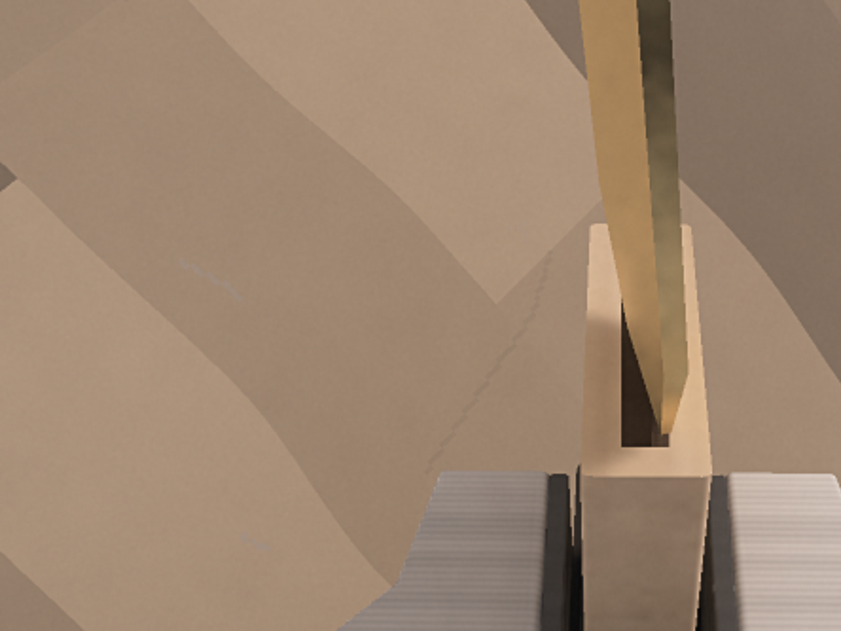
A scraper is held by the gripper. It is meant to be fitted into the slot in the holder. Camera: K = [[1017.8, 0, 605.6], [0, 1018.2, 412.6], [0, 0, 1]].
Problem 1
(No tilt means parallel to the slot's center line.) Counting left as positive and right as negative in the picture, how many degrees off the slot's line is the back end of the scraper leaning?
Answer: 5°
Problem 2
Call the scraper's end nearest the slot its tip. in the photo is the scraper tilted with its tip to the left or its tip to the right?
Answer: right
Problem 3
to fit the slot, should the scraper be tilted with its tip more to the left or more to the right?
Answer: left
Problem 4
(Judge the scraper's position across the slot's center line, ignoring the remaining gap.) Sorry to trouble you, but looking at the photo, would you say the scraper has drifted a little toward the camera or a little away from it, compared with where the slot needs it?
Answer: toward
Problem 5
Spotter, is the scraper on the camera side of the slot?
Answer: Yes
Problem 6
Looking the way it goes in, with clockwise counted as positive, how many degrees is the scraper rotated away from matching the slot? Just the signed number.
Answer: -11
